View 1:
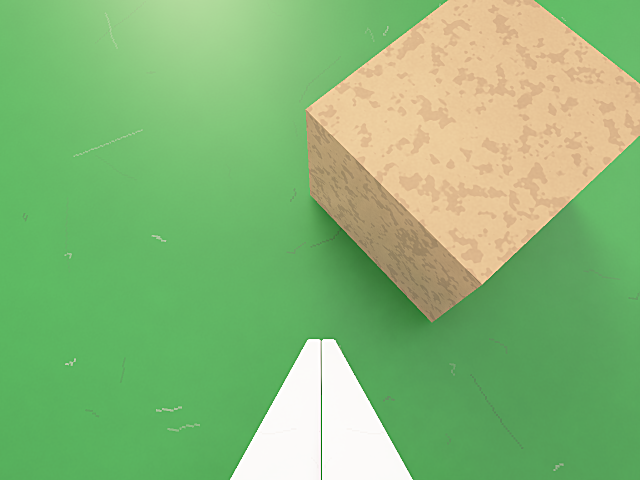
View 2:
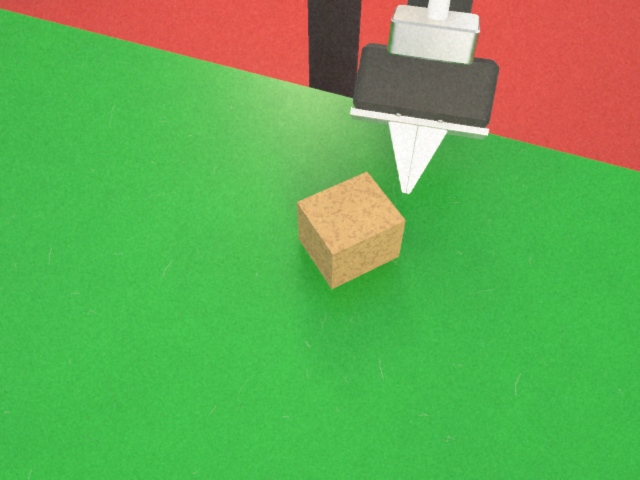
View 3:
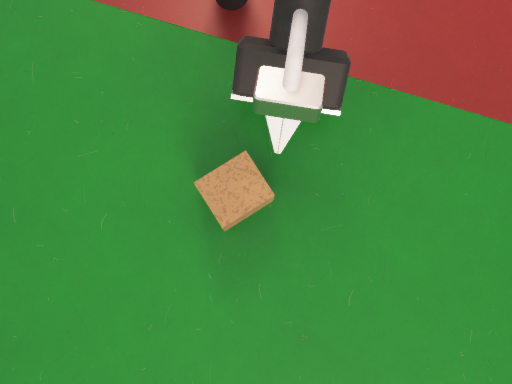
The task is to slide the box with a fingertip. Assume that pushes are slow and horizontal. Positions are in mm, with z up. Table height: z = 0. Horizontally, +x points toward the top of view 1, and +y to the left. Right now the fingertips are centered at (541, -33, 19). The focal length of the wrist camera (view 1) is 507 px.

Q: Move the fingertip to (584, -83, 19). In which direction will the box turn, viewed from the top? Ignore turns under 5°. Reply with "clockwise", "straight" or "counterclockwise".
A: counterclockwise
